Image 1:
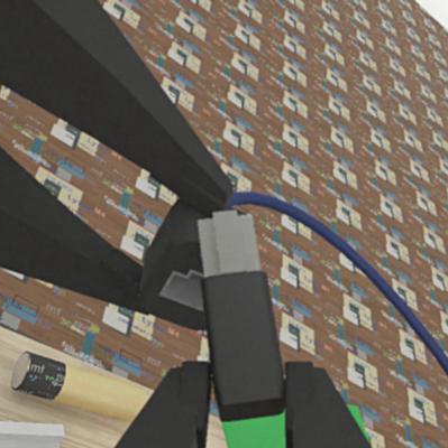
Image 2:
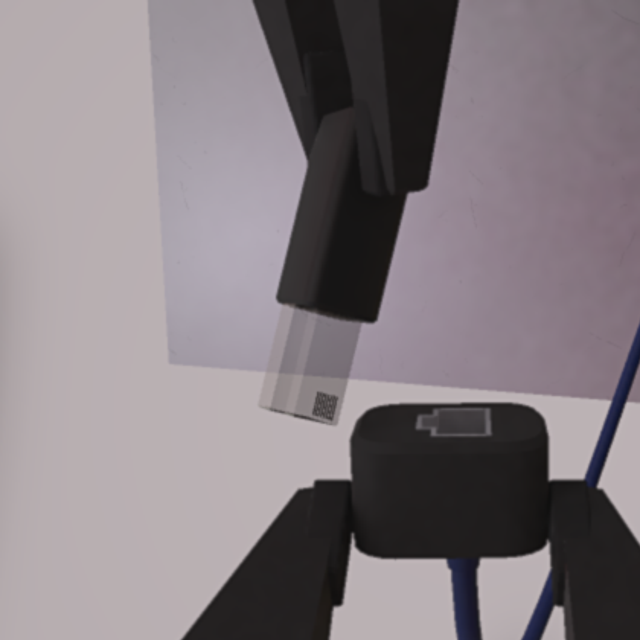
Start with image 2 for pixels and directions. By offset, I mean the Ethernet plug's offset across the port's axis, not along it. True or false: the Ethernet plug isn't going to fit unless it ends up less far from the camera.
False
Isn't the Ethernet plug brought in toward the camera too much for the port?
Yes
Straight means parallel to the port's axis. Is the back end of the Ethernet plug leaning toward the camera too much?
No
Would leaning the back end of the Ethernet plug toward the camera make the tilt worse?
No
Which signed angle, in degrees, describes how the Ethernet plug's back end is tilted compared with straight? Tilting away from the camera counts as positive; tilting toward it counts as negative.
+15°
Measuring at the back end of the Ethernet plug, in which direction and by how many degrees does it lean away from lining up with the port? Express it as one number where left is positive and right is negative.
-16°
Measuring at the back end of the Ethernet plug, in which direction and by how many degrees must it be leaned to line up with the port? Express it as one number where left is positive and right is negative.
+16°
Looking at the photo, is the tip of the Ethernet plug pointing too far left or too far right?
It's pointing too far left.
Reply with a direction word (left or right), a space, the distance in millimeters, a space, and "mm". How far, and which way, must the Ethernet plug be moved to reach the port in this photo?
right 23 mm
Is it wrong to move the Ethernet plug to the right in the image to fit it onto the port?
No
